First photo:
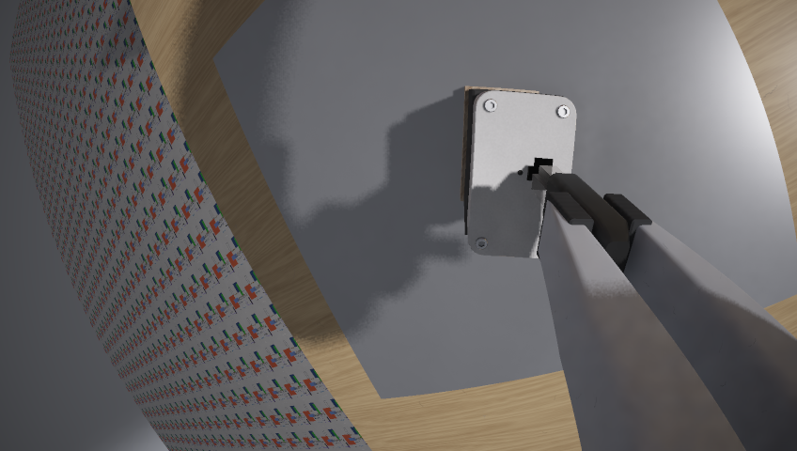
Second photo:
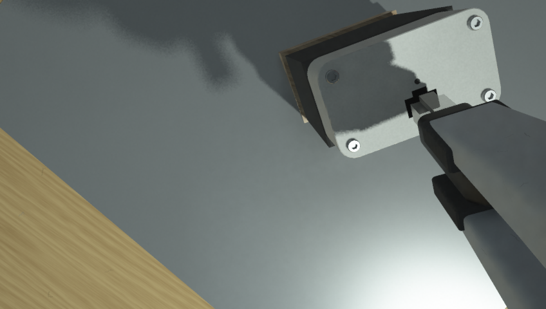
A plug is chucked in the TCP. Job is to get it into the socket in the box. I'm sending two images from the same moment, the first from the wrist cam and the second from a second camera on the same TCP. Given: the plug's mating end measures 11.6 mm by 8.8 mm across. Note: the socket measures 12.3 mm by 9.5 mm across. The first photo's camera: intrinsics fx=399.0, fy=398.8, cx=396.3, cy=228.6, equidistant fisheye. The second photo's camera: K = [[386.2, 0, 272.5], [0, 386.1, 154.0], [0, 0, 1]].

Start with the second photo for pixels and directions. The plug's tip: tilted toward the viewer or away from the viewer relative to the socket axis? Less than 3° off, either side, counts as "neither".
neither
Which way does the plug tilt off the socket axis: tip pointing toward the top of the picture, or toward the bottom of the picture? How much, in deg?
up, 12°
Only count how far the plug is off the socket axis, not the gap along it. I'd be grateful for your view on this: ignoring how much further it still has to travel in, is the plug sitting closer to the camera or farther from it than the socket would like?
closer
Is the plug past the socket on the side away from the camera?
No
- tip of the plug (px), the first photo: x=545, y=180
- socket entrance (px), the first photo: x=542, y=174
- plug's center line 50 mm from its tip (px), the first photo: x=607, y=251
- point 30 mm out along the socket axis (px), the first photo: x=561, y=194
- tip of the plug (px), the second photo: x=428, y=107
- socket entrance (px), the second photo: x=422, y=103
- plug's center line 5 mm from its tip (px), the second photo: x=433, y=112
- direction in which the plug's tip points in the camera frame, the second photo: [0.00, -0.46, 0.89]
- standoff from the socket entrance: 6.6 mm
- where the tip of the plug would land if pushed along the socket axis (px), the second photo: x=420, y=104
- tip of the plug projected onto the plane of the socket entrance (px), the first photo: x=542, y=176
